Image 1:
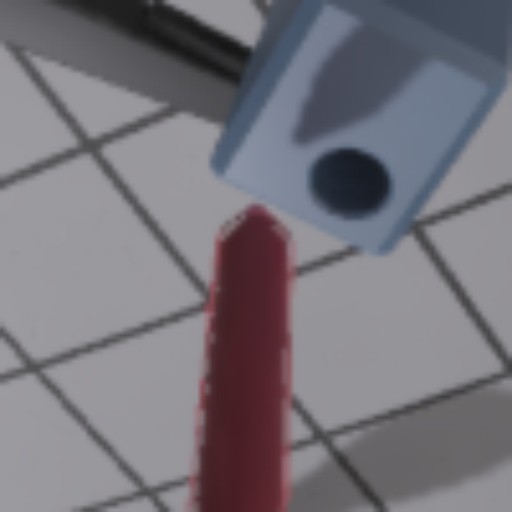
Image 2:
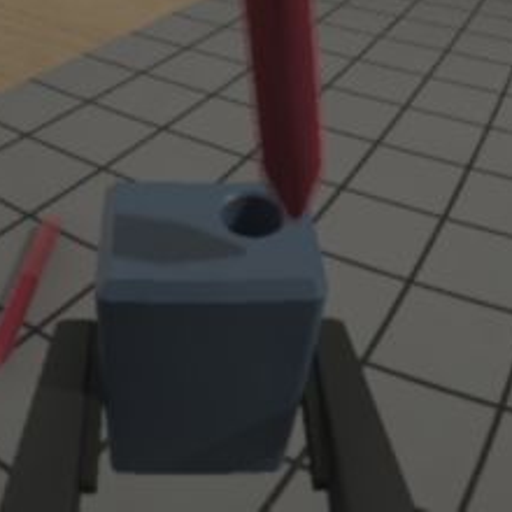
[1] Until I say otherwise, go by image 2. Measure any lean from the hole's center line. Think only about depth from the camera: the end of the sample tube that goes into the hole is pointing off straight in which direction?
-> Toward the camera
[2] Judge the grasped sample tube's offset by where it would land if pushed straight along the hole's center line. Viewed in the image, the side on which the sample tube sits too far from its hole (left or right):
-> Right
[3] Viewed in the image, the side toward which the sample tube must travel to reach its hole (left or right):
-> Left
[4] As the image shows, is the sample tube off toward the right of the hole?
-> Yes
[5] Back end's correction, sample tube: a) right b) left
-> a
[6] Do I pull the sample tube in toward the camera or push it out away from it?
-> Push it out away from the camera, 7.1 mm.
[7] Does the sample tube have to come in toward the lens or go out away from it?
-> out
